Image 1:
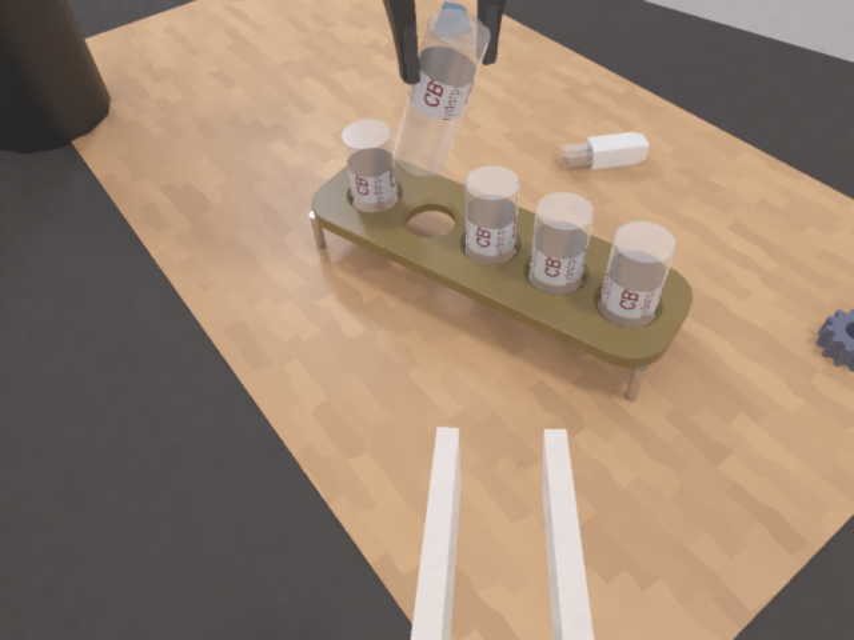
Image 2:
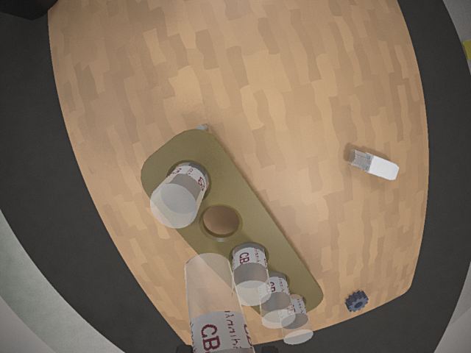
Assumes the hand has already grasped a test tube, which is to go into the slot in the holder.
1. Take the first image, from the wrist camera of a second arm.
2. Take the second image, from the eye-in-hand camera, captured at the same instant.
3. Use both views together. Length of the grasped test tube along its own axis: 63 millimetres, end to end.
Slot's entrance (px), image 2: (220, 223)

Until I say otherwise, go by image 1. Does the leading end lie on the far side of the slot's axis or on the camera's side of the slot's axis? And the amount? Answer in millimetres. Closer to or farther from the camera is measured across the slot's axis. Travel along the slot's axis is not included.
5.0 mm to the camera's side

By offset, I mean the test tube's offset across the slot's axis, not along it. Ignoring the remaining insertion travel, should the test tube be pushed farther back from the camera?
Yes.
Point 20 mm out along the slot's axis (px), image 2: (218, 241)
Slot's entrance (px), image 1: (430, 217)
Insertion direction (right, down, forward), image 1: [0.05, 0.64, 0.77]
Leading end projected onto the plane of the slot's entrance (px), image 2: (213, 228)

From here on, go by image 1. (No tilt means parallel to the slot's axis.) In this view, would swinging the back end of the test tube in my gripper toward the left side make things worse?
No

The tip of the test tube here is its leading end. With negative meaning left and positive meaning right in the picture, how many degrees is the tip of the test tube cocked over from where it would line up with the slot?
-16°
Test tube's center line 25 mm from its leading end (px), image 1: (433, 112)

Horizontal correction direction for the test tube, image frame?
right

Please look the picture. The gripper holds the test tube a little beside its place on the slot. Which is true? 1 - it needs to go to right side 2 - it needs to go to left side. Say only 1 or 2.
1
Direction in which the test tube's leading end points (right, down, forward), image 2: [-0.22, -0.47, 0.85]
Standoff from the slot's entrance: 37.6 mm

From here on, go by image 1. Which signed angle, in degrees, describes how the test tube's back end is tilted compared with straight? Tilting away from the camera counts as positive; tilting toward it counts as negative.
-7°
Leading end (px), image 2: (206, 266)
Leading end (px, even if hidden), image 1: (419, 158)
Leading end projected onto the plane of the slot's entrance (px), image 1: (423, 224)
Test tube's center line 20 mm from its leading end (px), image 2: (213, 300)

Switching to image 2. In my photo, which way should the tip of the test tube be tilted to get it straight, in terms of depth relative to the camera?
Away from the camera

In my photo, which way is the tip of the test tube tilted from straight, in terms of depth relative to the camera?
Toward the camera

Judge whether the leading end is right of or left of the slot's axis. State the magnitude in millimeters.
3.9 mm left

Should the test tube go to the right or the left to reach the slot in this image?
The right

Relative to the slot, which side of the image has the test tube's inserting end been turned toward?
Left

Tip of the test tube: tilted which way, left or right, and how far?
15° to the left
